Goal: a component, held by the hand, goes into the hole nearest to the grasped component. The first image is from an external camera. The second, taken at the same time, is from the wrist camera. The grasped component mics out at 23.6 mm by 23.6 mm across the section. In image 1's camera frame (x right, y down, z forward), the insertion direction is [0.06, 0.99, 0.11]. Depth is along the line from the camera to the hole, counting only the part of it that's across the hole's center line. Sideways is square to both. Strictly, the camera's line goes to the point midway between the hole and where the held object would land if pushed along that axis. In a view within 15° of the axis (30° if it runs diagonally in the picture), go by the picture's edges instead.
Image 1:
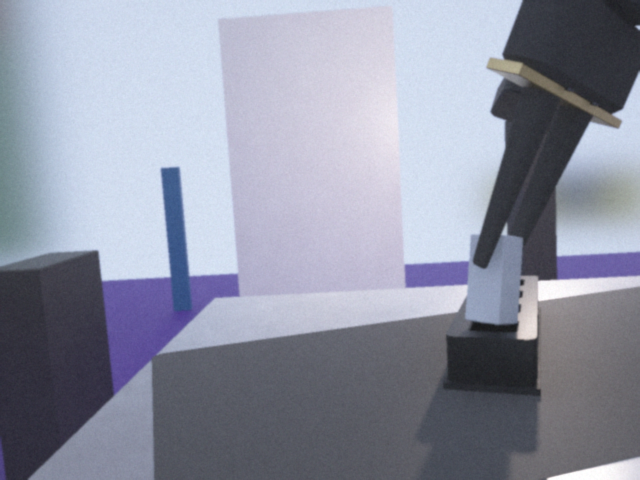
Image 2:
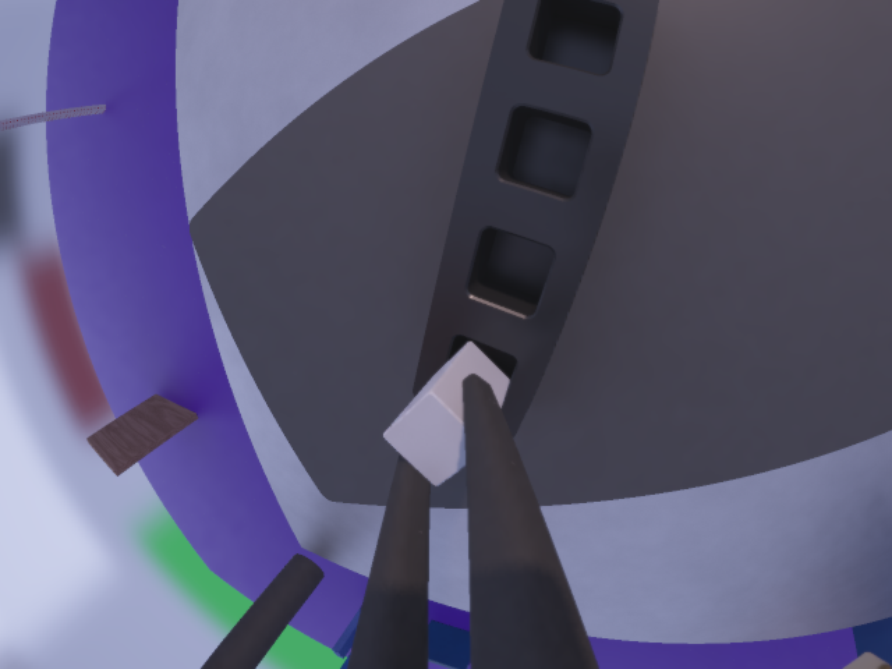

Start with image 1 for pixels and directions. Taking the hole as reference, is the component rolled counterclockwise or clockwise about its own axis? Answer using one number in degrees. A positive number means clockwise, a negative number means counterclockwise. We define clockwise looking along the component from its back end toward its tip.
26
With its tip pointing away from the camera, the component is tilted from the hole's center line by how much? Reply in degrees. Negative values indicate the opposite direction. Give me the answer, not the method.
-10
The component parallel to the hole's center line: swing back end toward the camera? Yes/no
Yes
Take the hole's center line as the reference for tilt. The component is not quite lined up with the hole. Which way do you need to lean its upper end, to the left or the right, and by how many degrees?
To the left, 5°
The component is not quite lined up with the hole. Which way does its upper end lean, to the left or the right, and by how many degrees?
To the right, 5°
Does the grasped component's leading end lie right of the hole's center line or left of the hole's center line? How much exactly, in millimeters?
1 mm left
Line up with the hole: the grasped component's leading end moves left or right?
Right
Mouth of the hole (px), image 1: (493, 325)
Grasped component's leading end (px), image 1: (491, 321)
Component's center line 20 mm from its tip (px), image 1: (493, 289)
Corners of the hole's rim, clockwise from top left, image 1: (473, 319), (518, 320), (516, 332), (468, 330)
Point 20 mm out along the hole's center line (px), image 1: (493, 294)
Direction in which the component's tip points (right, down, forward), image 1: [-0.07, 1.00, -0.03]
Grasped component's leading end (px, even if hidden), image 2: (471, 378)
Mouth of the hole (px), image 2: (477, 374)
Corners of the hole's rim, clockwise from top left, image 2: (454, 333), (517, 359), (497, 411), (440, 386)
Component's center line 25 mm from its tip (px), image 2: (456, 403)
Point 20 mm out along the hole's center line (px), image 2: (460, 398)
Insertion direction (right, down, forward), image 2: [0.38, -0.38, 0.84]
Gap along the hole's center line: 3 mm
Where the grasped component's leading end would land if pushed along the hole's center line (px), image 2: (473, 375)
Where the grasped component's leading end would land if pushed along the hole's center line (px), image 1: (491, 325)
